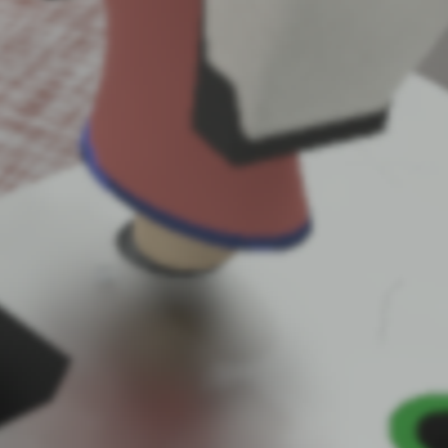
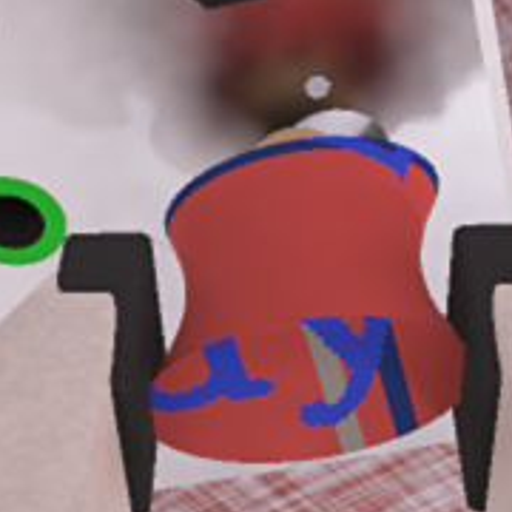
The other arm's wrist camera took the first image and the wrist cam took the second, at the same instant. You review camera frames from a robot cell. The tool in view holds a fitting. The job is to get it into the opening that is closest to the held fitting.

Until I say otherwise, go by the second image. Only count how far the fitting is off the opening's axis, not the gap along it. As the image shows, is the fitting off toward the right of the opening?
No
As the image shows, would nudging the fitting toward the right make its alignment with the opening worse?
No
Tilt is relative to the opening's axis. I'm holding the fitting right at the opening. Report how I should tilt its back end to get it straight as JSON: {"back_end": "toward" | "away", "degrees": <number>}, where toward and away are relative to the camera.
{"back_end": "away", "degrees": 2}
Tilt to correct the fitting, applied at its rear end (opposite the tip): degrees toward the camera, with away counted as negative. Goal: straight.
-2°
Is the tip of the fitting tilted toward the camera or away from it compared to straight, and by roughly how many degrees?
Away from the camera, 2°
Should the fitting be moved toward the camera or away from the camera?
away from the camera
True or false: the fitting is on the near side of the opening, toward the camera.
True
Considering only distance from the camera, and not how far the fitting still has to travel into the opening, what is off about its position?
It is too close to the camera
